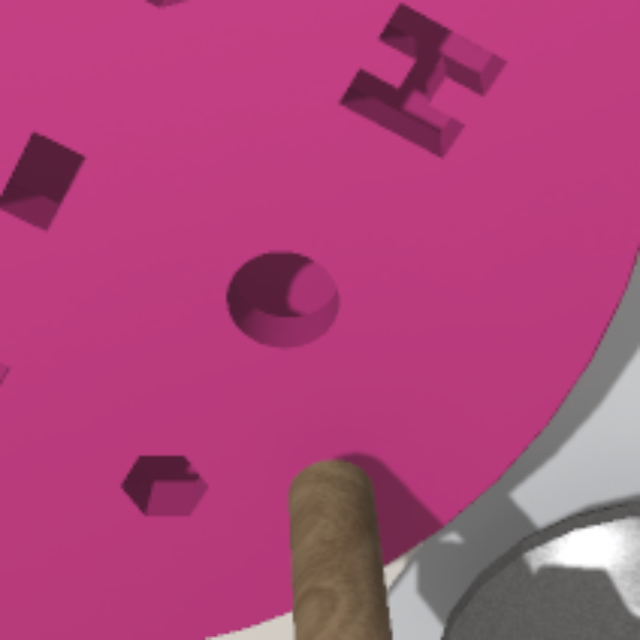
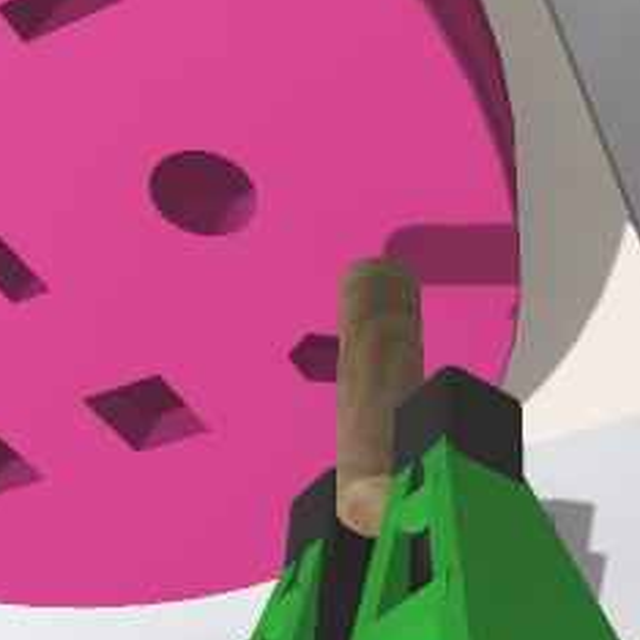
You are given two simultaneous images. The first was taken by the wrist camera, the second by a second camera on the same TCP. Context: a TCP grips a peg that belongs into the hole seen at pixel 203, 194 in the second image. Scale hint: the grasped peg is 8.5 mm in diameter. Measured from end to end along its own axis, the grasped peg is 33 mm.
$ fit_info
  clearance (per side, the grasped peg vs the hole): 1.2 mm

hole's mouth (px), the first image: [283, 300]
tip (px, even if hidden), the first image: [330, 487]
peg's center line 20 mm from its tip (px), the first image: [343, 636]
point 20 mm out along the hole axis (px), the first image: [267, 426]
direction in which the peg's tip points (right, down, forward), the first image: [-0.07, -0.44, 0.90]
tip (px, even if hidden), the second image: [380, 282]
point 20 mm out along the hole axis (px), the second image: [176, 334]
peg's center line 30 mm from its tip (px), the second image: [383, 494]
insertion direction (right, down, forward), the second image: [0.00, -0.82, 0.58]
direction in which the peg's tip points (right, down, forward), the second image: [-0.06, -0.77, 0.63]
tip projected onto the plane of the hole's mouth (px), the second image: [381, 253]
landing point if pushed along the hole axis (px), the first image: [331, 458]
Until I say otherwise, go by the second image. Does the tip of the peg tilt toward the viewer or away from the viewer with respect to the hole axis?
away
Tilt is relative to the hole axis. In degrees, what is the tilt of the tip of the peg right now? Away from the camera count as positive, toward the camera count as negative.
+5°
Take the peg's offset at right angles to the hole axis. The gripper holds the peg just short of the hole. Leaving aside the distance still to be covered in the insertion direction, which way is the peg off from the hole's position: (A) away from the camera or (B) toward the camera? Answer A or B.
A
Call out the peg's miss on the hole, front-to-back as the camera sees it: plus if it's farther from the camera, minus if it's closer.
+4.0 mm
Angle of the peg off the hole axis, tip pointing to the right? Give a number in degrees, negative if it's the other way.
-2
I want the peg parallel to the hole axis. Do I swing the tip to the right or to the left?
right
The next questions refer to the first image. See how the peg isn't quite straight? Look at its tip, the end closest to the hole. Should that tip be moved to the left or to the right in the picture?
Right
